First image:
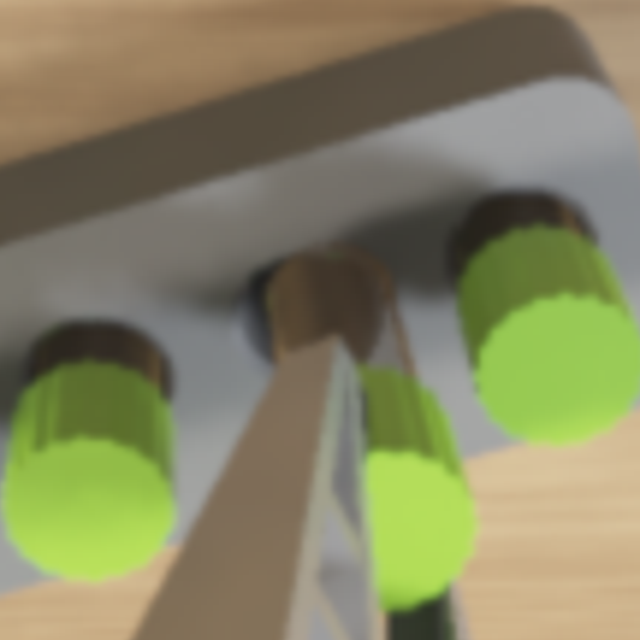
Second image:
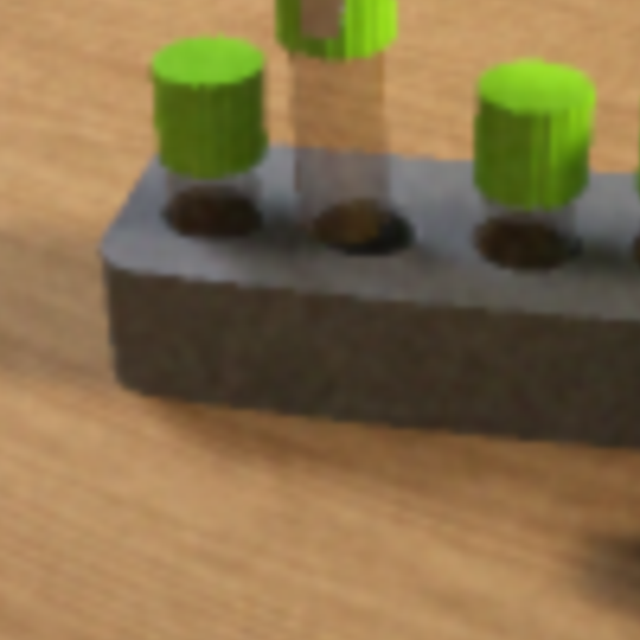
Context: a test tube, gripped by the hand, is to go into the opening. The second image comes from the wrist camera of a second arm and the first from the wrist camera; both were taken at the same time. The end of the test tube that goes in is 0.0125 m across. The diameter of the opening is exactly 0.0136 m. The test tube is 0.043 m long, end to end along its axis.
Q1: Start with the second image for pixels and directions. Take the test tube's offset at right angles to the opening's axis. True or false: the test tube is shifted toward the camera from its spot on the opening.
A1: True
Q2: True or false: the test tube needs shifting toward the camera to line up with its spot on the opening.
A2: False
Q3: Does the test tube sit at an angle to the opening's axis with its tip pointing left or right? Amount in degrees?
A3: 1° right
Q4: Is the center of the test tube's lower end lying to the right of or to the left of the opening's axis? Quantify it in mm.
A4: 3.6 mm left
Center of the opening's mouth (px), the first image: (307, 319)
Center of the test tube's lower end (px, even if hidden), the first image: (329, 294)
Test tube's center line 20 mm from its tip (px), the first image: (351, 393)
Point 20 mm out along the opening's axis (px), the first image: (320, 419)
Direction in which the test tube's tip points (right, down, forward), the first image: [-0.12, -0.52, 0.85]
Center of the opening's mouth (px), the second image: (368, 227)
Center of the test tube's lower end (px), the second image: (342, 224)
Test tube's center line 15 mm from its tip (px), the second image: (339, 128)
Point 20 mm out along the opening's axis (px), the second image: (368, 101)
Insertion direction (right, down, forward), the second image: [-0.01, 0.93, 0.38]
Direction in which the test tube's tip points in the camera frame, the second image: [0.01, 0.93, 0.37]
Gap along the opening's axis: 1.9 mm
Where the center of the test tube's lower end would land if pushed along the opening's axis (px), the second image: (342, 236)
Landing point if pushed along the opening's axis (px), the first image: (328, 285)
